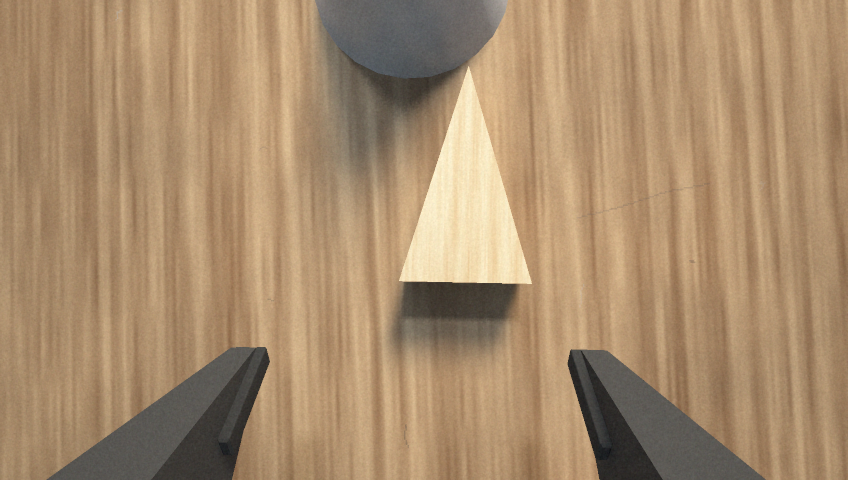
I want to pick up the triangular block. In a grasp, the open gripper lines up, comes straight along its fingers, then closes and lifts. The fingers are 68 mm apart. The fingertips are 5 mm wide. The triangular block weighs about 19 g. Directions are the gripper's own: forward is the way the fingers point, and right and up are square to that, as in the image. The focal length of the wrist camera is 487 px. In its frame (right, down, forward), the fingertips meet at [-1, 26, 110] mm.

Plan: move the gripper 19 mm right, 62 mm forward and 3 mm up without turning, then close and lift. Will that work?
Yes.

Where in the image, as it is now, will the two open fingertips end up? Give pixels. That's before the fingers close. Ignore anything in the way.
[376, 208] and [583, 208]

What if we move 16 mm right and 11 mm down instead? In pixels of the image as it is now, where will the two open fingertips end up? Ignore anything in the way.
[343, 385] and [630, 388]

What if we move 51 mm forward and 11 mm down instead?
[318, 262] and [526, 263]

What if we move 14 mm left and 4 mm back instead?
[203, 365] and [509, 367]

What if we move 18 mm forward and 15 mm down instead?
[298, 343] and [544, 345]
